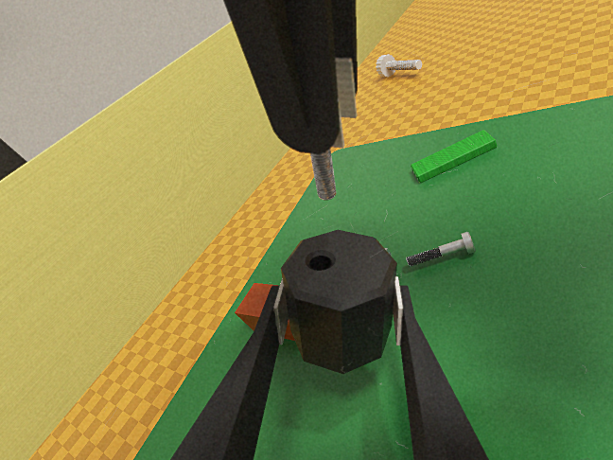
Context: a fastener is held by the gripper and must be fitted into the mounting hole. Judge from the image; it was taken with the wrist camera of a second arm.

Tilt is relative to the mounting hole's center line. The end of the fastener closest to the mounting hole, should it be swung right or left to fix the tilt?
It should be swung left.
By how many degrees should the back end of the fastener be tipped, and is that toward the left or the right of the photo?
4°, toward the right.
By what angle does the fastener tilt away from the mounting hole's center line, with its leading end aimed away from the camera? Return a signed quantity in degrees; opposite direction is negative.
+13
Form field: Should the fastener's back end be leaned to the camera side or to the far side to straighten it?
The back end should be leaned 13° to the far side.
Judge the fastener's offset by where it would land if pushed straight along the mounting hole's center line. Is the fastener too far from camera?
Yes
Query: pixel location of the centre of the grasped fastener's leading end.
(327, 194)
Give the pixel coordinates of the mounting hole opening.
(320, 259)
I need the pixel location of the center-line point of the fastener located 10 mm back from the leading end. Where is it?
(323, 170)
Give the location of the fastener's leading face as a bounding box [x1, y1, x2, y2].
[318, 187, 336, 200]
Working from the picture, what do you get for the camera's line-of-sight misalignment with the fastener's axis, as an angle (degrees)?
45
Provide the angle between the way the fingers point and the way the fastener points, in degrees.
2
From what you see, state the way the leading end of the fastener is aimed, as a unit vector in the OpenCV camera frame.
[0.07, 0.66, 0.75]
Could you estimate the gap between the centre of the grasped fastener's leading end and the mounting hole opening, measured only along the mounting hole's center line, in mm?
22.1
